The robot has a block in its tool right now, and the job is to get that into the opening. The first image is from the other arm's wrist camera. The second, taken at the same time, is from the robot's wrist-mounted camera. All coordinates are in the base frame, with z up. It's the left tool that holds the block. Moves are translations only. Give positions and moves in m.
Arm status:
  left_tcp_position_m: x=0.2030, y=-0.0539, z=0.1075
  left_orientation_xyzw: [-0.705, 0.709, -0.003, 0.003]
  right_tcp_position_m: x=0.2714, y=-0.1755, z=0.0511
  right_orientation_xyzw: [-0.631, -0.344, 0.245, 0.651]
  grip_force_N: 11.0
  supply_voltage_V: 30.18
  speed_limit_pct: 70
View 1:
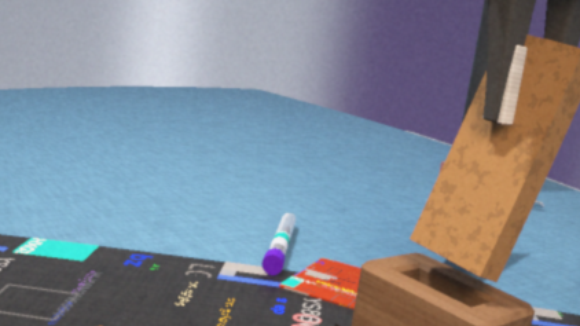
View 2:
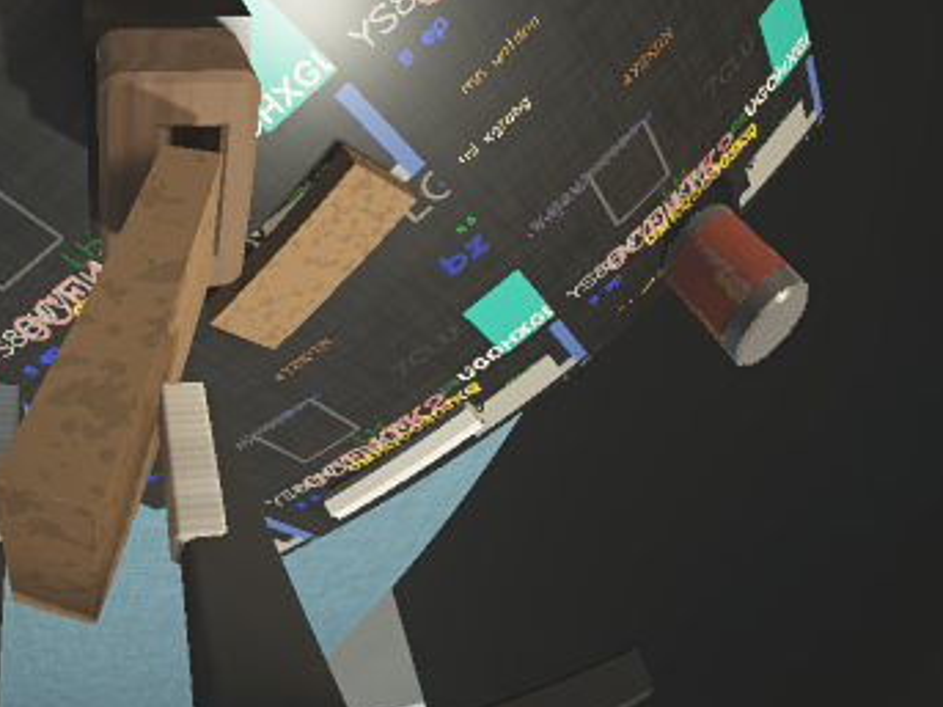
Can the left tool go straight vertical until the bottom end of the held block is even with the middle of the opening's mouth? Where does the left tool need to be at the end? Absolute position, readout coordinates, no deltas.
x=0.2030, y=-0.0539, z=0.1004
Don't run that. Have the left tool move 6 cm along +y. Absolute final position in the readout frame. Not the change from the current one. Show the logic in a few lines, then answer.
Now at x=0.2030, y=-0.0539, z=0.1075
Move by x=0.0000, y=0.0600, z=0.0000
x: 0.2030 + 0.0000 = 0.2030
y: -0.0539 + 0.0600 = 0.0061
z: 0.1075 + 0.0000 = 0.1075
So: x=0.2030, y=0.0061, z=0.1075
